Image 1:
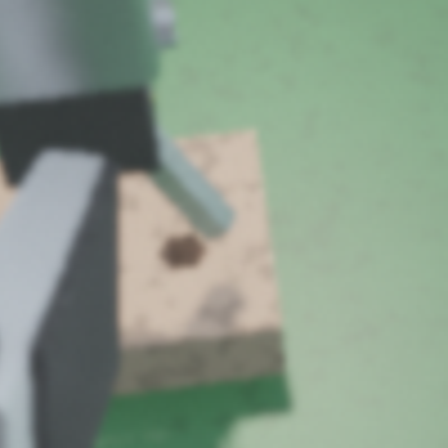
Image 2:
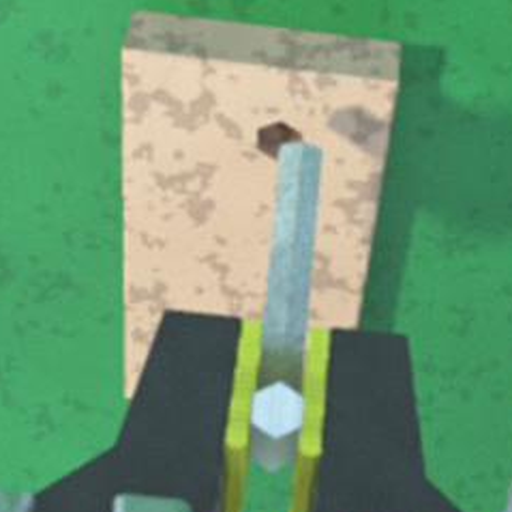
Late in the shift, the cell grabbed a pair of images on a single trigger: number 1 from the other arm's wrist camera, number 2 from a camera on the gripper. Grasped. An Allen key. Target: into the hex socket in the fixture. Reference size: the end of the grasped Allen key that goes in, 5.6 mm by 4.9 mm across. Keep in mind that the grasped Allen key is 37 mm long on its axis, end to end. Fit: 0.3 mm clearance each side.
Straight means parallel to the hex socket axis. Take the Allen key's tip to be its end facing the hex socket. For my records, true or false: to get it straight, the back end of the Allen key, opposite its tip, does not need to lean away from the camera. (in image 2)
True
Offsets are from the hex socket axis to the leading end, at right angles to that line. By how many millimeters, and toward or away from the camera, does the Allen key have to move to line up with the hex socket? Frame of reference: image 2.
4.8 mm away from the camera.
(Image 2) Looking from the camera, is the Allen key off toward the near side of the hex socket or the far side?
Near side
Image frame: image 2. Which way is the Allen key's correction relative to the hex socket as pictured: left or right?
Left
